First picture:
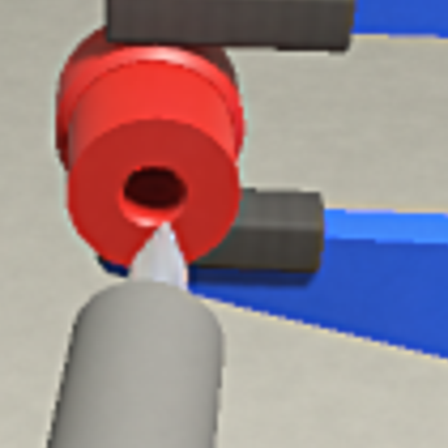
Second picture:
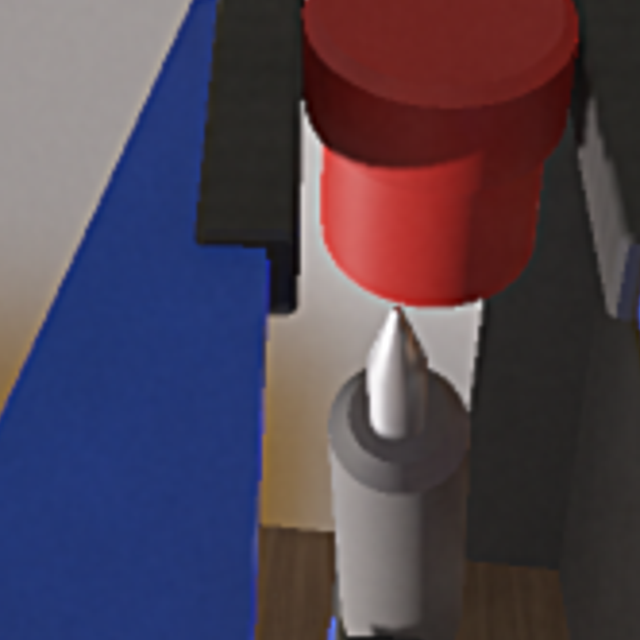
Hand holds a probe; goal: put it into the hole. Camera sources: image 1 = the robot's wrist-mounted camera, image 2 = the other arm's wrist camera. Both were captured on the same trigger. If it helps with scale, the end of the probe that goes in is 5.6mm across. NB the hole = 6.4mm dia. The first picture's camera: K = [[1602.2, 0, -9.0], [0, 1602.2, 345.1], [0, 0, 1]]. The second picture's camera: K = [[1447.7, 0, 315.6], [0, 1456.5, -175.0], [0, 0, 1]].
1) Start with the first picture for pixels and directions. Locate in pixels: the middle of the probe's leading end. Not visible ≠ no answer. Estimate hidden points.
(165,225)

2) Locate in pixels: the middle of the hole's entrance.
(153,196)

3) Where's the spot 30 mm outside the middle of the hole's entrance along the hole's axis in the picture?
(163,360)

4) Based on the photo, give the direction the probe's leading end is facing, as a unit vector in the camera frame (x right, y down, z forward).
[0.17, -0.61, 0.78]

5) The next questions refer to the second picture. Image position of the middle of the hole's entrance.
(427,222)

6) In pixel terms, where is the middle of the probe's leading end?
(397,309)

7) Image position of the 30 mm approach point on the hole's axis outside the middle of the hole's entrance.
(414,443)

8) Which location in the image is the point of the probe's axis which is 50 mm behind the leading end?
(401,572)

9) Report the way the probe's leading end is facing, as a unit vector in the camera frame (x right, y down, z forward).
[-0.04, -0.79, -0.62]

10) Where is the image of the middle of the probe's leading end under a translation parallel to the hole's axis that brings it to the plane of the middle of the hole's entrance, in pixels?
(400,230)

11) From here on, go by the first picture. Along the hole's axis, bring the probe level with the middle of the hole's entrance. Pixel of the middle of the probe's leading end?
(162,177)

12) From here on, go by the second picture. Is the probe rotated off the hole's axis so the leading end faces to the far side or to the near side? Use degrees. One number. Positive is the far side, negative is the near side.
-7

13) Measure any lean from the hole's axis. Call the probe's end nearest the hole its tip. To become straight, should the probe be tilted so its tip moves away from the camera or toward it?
It should be tilted so its tip moves away from the camera.

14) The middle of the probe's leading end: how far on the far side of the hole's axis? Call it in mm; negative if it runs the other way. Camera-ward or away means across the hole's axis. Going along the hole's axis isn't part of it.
-1.1

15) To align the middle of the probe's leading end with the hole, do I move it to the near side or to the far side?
Far side

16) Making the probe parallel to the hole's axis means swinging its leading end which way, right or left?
Right

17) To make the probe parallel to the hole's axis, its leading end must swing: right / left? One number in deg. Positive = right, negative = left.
+2

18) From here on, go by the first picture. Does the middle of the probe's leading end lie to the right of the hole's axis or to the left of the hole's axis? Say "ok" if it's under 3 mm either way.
ok
